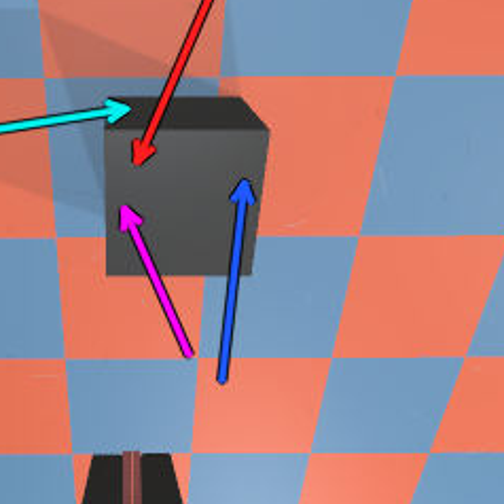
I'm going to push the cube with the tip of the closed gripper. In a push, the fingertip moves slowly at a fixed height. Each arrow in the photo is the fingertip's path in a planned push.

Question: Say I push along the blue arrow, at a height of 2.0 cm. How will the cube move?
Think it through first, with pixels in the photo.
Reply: The push goes from [221, 380] to [244, 183].
In the photo, it goes mostly up.
The center of mass is at [176, 182]. Projected to the push's height, it's at [177, 188].
The push's line passes right of the center of mass.
Pushing up, right of the center of mass, turns it counterclockwise.
Answer: It slides, and turns counterclockwise by about 40° (seen from above).
